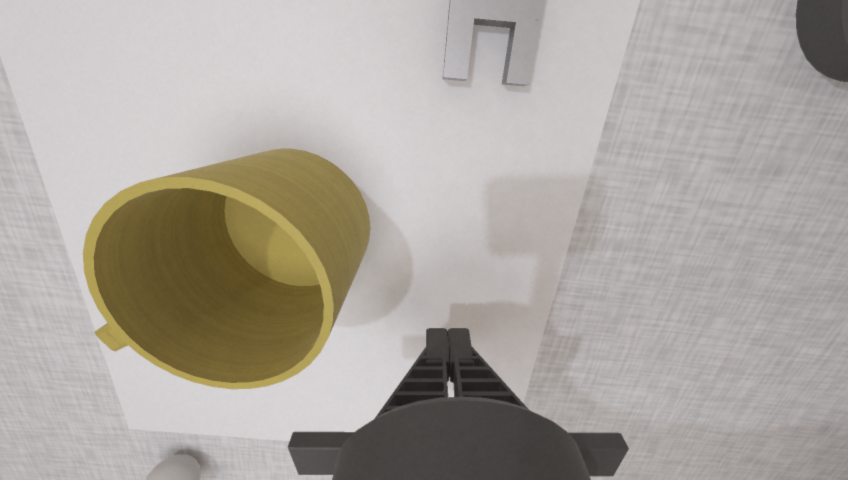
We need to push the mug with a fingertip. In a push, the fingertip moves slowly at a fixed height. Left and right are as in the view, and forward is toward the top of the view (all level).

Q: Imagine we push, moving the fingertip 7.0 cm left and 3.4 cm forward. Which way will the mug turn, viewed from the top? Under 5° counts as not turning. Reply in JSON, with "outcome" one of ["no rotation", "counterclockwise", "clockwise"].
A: {"outcome": "no rotation"}

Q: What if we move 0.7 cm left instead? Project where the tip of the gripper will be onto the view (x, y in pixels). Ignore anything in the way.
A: [434, 338]

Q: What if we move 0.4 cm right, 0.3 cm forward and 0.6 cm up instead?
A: [457, 341]

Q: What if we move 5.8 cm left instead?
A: [333, 337]

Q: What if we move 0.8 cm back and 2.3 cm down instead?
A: [444, 323]

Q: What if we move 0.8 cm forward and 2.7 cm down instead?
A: [444, 295]

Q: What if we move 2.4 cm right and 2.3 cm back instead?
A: [491, 373]

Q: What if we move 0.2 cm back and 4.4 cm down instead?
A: [442, 294]
